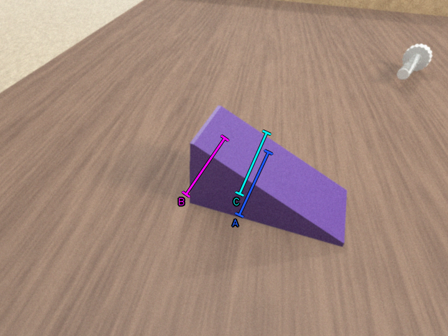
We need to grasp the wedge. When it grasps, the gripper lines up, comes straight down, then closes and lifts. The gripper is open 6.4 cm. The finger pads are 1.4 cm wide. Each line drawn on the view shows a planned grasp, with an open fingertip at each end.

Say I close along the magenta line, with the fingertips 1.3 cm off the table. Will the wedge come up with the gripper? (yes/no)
yes
